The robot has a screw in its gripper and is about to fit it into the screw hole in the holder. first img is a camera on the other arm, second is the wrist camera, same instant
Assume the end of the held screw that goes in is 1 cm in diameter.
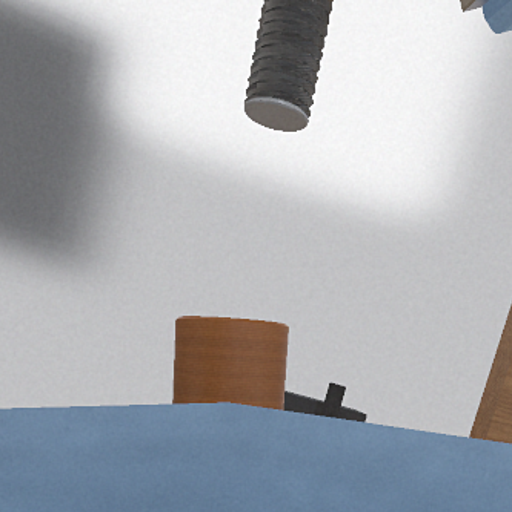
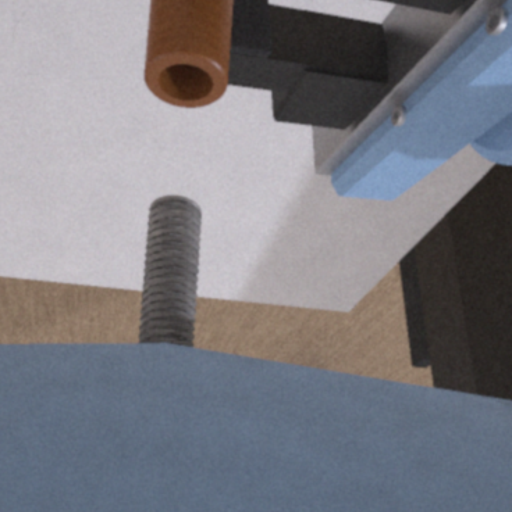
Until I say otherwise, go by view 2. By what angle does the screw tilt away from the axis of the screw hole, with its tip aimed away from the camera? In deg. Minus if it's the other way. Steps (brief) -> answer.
Tip at [175, 209]
20 mm back along its center line: [168, 308]
If it were straight, that would be at [167, 313]
The difference has a component of 4.3 px closer to the camera
At about 1.51 px/mm, that's 4.3 / 1.51 = 2.8 mm
Its back end leans asin(2.8 / 20) = 8° that way, so its tip points farther from the camera
So: 8

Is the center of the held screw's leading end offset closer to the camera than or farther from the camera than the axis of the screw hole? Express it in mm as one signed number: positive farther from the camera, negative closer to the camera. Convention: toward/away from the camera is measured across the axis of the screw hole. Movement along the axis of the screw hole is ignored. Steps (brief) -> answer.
View 2: tip at [175, 209], screw hole at [185, 83]
View 1: tip at [275, 118], screw hole at [232, 321]
Let g be the gap along the axis, d the offset away from view 2's camera, and s the offset to the right in view 2
s ≈ -0.1 mm
In view 2 it looks 20.9 mm out along the axis: 0.81 g + 0.58 d = 20.9
In view 1 it looks 4.6 mm across the axis (right is positive): -0.98 d + 0.19 s = 4.6
Solving: g = 29.2 mm, d = -4.7 mm
So: -4.7
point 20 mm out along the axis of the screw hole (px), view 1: [240, 180]
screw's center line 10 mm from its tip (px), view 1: [289, 45]
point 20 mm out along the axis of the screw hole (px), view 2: [178, 176]
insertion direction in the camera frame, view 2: [0.06, -0.99, 0.14]
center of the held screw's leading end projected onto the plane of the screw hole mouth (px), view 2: [186, 67]
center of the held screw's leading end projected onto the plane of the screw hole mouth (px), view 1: [263, 323]

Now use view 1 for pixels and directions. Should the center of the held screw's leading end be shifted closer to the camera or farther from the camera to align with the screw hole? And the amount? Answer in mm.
closer, 1.1 mm

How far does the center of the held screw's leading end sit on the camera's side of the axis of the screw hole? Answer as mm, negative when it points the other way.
-1.1
